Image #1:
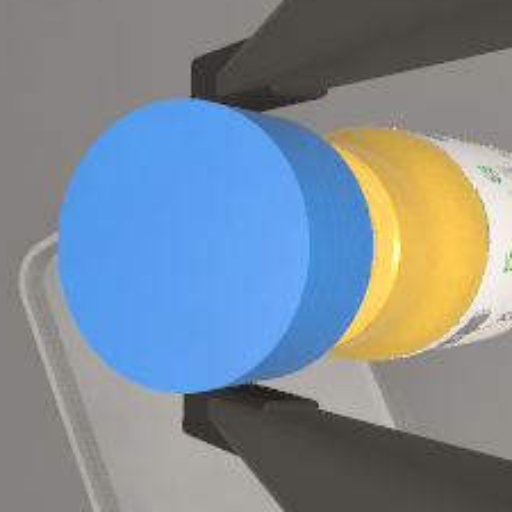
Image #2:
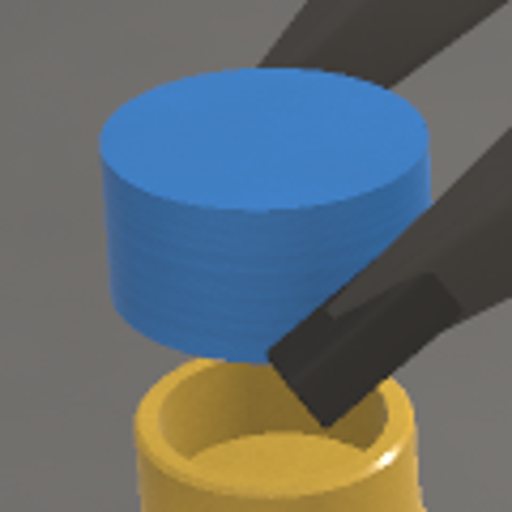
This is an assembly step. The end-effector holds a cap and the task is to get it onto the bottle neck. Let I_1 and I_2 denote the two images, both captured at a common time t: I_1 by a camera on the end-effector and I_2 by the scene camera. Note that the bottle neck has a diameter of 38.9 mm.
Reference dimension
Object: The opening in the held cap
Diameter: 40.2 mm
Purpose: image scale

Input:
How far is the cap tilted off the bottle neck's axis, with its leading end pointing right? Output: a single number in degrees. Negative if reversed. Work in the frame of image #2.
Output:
-1

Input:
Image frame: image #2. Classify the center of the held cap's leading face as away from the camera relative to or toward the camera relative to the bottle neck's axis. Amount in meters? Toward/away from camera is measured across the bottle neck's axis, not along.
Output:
0.000 m
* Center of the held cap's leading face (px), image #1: [244, 247]
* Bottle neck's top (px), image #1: [293, 246]
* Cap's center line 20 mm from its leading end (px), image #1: [179, 246]
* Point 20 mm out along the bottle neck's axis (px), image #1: [236, 247]
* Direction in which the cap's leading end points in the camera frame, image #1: [0.66, 0.00, 0.75]
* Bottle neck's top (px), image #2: [272, 414]
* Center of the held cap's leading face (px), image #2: [271, 285]
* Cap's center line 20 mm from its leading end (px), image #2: [263, 151]
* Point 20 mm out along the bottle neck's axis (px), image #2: [262, 285]
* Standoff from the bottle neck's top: 0.020 m
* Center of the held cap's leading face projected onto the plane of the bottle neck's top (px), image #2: [281, 412]
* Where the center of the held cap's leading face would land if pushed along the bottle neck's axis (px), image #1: [300, 246]
